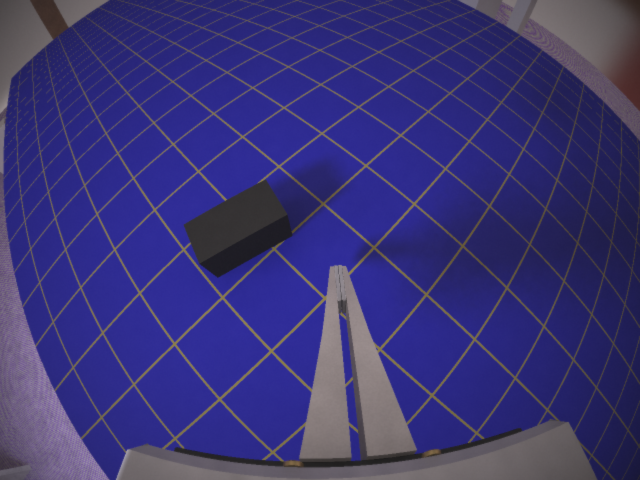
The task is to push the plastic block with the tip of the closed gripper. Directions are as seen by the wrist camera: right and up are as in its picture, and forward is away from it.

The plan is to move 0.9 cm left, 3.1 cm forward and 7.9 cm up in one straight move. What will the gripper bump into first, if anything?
Nothing

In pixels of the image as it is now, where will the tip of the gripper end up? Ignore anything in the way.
(321, 151)
